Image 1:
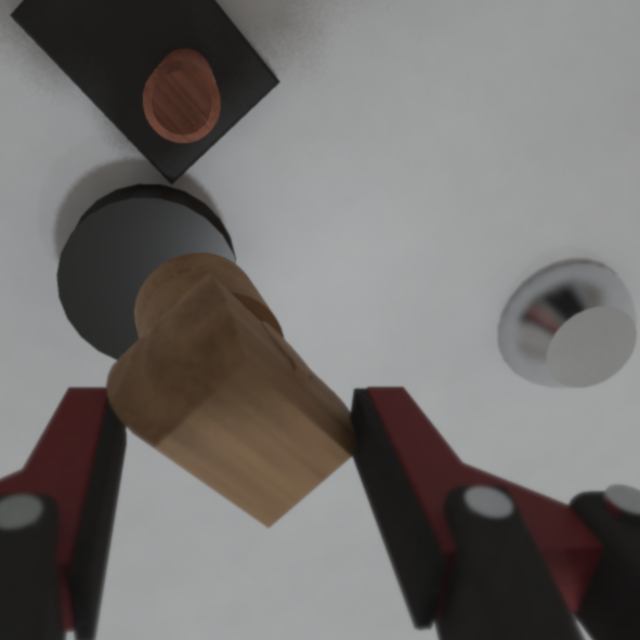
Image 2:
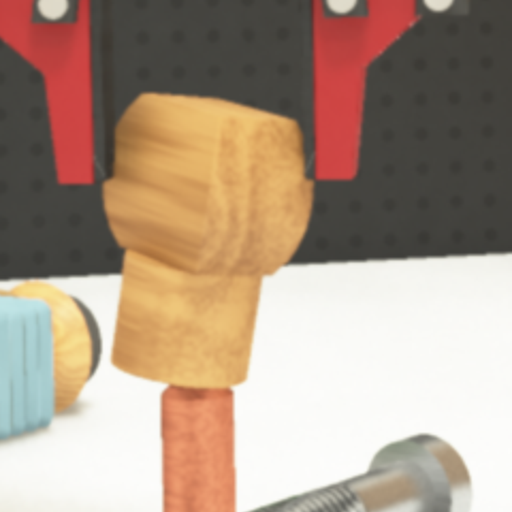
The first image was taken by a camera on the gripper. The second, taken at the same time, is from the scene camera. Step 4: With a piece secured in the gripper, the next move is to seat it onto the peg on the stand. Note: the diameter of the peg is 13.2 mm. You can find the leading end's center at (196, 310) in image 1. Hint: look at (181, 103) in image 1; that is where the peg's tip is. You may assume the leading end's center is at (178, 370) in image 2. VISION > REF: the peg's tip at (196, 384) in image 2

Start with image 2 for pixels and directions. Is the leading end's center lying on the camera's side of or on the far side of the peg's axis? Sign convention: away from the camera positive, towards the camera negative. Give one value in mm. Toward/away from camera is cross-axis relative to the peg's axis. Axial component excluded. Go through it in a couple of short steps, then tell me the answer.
Leading end at (178, 370), peg at (196, 384)
Gap along the axis ≈ 8.7 mm
Pushed straight on, it lands at (179, 424)
Its miss has a component of 39.6 px towards the camera
Scale that way ≈ 1.16 px/mm
Offset = 39.6 / 1.16 = 34.1 mm
Answer: -34.1
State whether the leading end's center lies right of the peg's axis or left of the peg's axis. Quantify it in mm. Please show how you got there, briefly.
Leading end at (178, 370), peg at (196, 384)
Gap along the axis ≈ 8.7 mm
Pushed straight on, it lands at (179, 424)
Its miss has a component of 17.9 px left
Scale that way ≈ 5.97 px/mm
Offset = 17.9 / 5.97 = 3.0 mm
Answer: 3.0 mm left
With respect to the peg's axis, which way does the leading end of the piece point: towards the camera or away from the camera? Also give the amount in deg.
2° away
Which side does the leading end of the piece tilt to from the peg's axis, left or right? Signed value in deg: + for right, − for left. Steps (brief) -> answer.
Leading end at (178, 370)
30 mm back along its center line: (206, 186)
If it were straight, that would be at (174, 183)
The difference has a component of 32.0 px right
At about 6.27 px/mm, that's 32.0 / 6.27 = 5.1 mm
Its back end leans asin(5.1 / 30) = 10° that way, so its leading end points left
Answer: -10
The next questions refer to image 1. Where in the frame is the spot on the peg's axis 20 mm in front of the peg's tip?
(179, 120)
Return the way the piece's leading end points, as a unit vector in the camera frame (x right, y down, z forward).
[-0.26, -0.46, 0.85]
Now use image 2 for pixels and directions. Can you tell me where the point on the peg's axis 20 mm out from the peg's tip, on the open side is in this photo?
(194, 270)
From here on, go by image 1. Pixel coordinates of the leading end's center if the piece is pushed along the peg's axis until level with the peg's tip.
(196, 292)
